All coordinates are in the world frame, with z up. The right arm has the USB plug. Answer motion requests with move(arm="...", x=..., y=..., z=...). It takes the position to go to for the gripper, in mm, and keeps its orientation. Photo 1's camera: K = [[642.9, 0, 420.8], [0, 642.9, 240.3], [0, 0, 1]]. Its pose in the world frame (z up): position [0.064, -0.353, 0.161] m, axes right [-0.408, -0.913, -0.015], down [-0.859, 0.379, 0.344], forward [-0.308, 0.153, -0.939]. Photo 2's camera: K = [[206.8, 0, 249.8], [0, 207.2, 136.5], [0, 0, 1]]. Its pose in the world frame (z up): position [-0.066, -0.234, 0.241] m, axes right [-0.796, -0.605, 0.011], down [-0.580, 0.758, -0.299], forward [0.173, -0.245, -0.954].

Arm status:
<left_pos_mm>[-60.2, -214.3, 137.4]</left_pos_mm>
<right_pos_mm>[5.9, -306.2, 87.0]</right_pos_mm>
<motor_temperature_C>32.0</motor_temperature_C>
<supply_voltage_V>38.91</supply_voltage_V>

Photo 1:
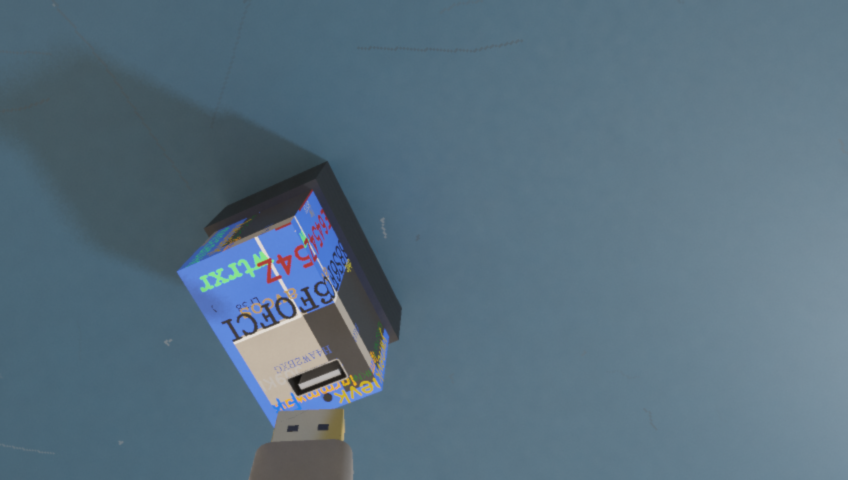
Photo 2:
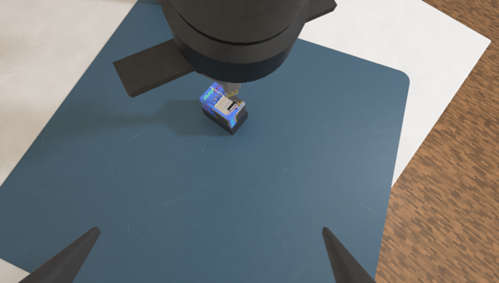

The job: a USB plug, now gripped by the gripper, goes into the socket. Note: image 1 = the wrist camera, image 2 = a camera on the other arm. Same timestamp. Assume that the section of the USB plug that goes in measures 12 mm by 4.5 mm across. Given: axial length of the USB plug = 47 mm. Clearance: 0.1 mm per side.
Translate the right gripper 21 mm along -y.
move(arm="right", x=5.9, y=-327.2, z=87.0)
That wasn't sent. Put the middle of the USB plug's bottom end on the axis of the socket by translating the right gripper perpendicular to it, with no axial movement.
move(arm="right", x=4.1, y=-302.9, z=87.0)
